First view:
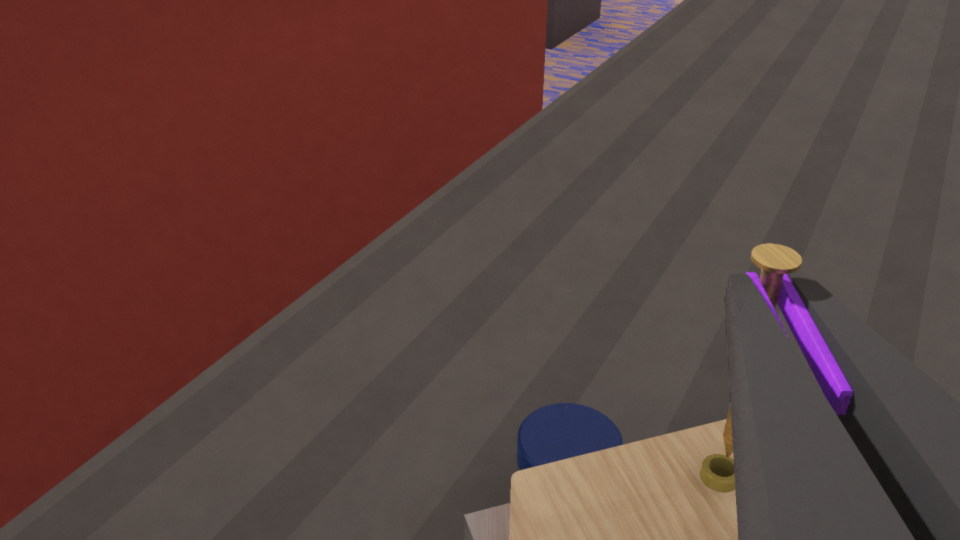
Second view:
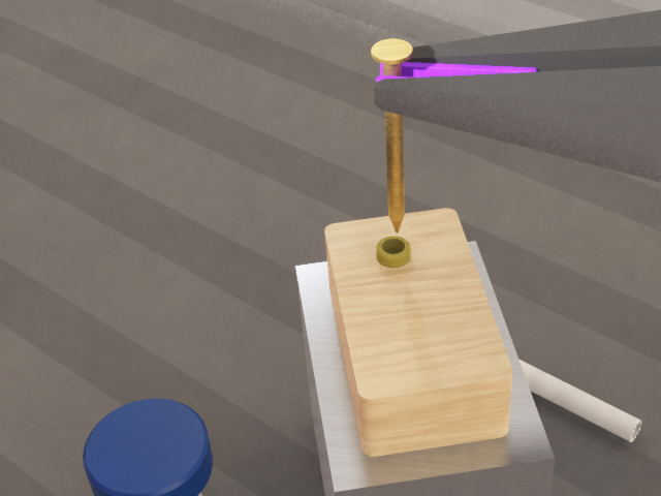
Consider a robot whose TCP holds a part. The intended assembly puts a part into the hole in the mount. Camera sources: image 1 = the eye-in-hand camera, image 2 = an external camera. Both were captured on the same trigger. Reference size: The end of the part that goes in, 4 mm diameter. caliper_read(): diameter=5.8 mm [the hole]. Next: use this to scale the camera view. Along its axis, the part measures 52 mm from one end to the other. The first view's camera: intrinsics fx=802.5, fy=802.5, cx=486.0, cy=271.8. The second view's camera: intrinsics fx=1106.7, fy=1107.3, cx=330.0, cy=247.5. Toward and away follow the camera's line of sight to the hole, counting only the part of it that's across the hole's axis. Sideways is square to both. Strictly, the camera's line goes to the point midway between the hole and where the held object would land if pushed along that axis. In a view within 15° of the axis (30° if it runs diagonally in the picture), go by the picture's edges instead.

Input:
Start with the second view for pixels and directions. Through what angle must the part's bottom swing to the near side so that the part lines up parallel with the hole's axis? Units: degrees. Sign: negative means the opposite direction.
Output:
0
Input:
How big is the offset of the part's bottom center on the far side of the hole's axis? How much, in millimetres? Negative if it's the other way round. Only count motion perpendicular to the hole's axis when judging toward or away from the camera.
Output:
0.1
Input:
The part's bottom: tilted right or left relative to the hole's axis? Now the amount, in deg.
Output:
0°
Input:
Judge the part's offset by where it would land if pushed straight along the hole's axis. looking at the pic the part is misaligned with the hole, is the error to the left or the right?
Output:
to the right
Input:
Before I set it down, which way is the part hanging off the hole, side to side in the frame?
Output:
Right
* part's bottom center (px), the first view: x=727, y=456
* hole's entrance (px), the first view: x=721, y=467
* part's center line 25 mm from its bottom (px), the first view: x=749, y=369
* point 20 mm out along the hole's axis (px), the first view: x=738, y=400
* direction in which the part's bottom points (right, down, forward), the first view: [-0.01, 0.83, 0.55]
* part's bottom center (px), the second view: x=397, y=232
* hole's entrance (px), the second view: x=393, y=246
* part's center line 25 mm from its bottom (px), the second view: x=394, y=150
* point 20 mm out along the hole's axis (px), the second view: x=391, y=183
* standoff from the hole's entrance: 4.4 mm
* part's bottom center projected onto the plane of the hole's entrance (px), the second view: x=397, y=245
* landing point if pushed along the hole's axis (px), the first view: x=724, y=470
